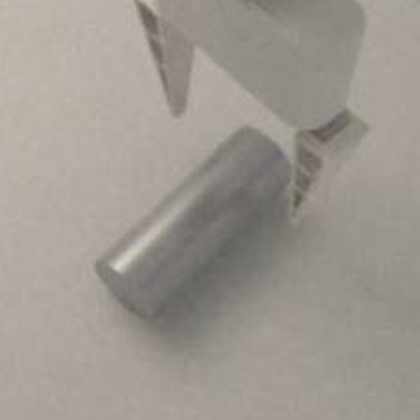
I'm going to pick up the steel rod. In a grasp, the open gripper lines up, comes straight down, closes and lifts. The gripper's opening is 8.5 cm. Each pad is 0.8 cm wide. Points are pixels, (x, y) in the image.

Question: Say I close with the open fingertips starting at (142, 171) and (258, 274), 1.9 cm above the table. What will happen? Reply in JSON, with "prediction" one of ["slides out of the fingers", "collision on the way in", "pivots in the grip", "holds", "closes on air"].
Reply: {"prediction": "holds"}
